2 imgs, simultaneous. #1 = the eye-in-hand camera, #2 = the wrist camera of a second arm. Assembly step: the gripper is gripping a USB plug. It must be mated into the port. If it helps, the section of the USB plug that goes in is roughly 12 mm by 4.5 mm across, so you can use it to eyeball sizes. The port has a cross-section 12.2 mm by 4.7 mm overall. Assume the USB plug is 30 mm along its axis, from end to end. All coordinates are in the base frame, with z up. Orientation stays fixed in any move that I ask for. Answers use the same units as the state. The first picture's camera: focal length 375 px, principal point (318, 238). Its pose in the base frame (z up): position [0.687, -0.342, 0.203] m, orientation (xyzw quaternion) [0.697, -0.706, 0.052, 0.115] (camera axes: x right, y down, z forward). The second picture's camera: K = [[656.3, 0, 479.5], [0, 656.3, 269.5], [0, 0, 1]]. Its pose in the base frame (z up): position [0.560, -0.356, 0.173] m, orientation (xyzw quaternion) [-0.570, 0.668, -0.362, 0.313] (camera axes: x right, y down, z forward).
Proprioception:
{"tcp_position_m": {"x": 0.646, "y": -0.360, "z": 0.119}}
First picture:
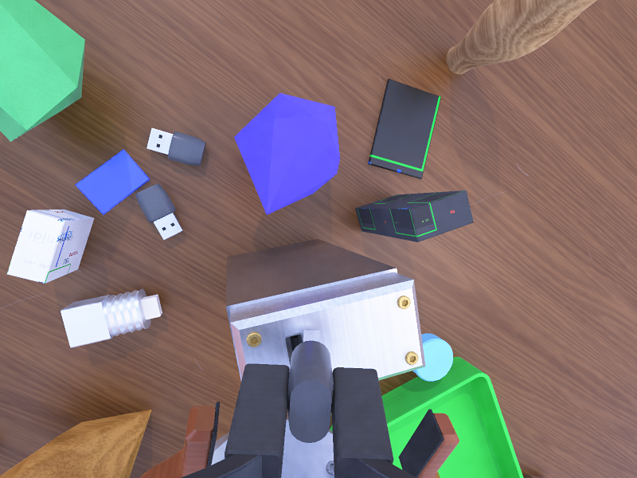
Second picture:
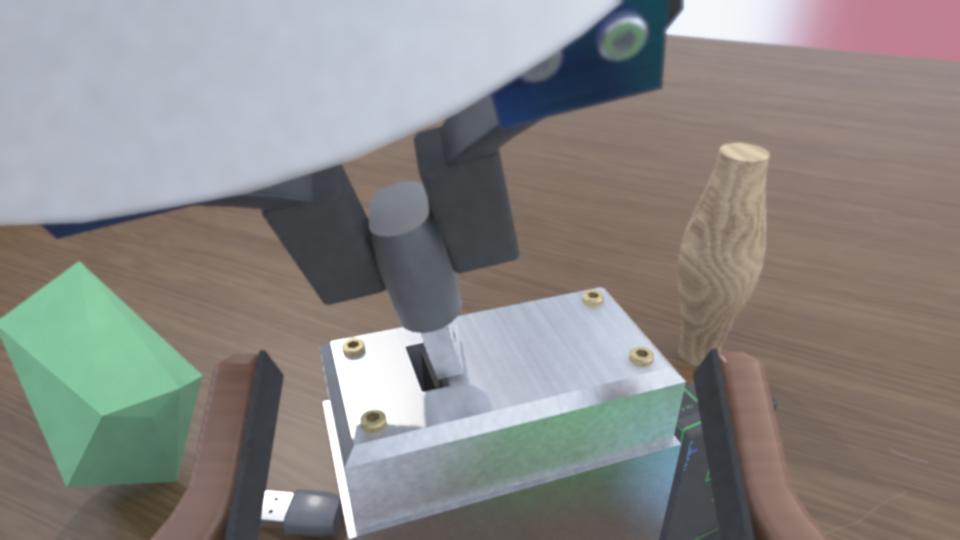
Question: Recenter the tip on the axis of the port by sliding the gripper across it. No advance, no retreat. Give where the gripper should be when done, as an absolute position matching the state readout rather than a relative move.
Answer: {"x": 0.644, "y": -0.356, "z": 0.119}
